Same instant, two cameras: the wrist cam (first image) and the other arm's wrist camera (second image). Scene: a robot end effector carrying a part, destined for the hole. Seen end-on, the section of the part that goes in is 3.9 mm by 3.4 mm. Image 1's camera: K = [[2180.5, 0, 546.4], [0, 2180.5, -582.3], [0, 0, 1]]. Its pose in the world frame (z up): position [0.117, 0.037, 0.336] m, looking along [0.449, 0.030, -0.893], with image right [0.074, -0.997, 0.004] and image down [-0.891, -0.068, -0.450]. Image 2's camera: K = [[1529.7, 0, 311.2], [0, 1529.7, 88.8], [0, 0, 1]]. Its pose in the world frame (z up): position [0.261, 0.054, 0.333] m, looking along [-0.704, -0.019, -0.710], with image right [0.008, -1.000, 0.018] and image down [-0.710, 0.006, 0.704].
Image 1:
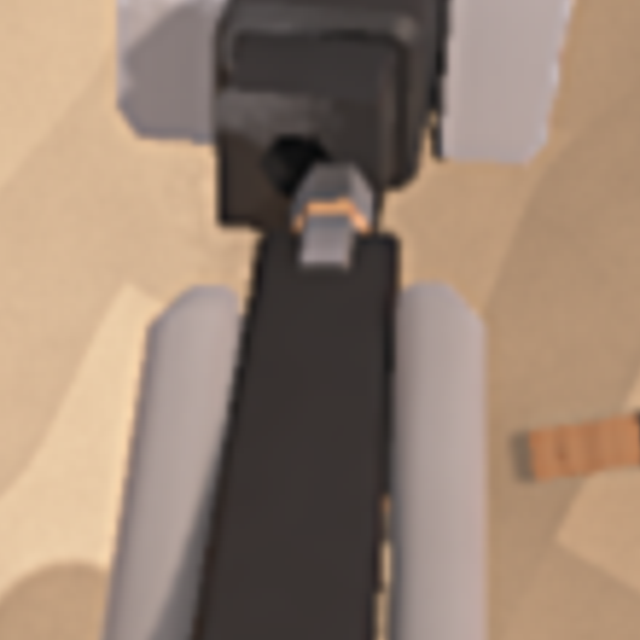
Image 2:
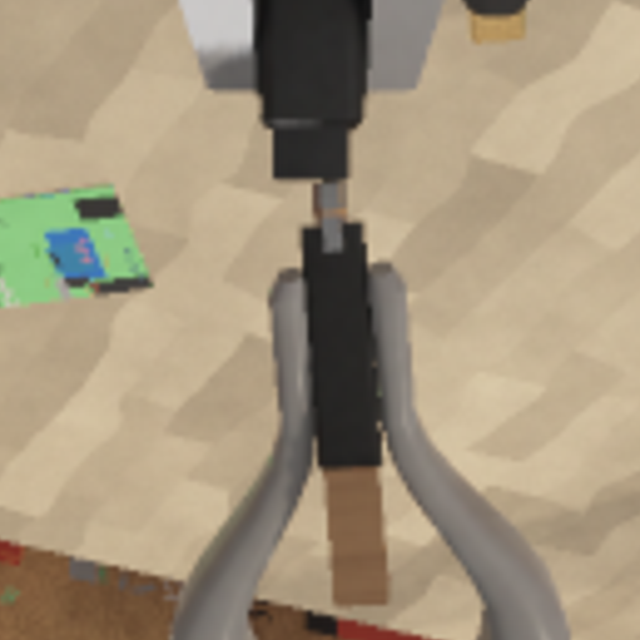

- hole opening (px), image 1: x=297, y=166
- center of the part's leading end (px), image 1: x=335, y=193
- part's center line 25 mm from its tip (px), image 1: x=292, y=574
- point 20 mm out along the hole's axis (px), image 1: x=218, y=430
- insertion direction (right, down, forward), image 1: [0.06, -0.23, 0.97]
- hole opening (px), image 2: x=310, y=179
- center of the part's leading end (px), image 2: x=328, y=182
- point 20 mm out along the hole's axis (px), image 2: x=309, y=358
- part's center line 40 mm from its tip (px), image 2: x=356, y=536
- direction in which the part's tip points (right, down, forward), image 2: [-0.08, -1.00, 0.04]
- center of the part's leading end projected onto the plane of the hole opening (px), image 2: x=328, y=179
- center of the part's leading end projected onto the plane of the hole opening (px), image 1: x=335, y=190

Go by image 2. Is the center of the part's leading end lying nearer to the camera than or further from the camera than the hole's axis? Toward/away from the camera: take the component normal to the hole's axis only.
further

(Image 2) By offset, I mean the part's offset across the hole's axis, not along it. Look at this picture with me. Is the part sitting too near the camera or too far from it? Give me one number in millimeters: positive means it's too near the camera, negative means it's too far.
-1.2 mm

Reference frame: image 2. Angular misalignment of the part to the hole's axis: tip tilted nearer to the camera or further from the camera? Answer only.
nearer

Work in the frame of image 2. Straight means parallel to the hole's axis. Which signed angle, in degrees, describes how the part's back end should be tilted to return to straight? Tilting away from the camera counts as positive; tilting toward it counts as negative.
-2°

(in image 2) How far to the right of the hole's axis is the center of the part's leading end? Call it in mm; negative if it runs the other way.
2.0

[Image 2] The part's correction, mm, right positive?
-2.0 mm
